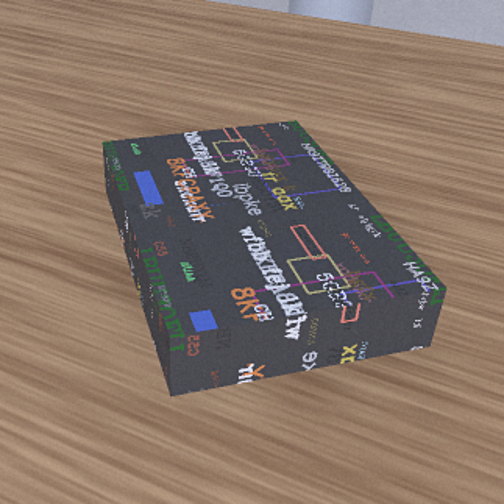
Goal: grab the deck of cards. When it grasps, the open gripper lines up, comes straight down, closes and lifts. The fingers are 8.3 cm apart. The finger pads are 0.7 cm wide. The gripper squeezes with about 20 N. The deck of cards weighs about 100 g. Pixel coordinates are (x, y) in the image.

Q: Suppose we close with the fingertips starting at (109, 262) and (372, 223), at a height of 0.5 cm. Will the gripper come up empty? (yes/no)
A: no
